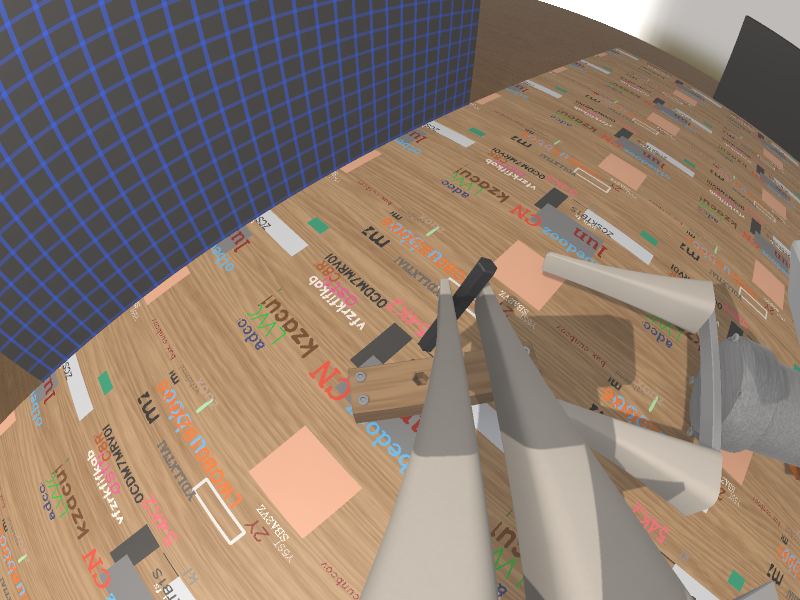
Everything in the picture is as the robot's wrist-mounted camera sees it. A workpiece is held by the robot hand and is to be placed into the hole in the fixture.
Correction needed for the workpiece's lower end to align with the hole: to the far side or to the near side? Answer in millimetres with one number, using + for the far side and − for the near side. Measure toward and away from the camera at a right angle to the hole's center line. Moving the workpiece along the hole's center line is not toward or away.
0.6
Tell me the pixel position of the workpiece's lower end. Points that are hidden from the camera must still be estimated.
(425, 345)
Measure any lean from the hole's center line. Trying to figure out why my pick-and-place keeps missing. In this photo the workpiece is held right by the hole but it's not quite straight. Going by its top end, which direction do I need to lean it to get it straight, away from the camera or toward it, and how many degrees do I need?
Toward the camera, 6°
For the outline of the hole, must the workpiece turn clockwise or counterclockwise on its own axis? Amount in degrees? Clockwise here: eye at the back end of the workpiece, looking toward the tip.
counterclockwise, 9 degrees
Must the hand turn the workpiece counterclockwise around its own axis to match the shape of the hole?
yes
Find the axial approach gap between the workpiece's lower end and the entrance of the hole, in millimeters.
34.5 mm
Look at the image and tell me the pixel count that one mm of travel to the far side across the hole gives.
2.0
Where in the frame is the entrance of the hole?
(420, 378)
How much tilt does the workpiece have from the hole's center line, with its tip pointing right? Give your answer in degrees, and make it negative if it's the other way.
-18
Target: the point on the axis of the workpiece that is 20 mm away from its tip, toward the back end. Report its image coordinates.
(447, 317)
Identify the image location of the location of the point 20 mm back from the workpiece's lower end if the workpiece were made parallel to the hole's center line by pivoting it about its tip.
(429, 318)
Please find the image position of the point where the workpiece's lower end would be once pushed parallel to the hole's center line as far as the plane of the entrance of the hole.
(421, 379)
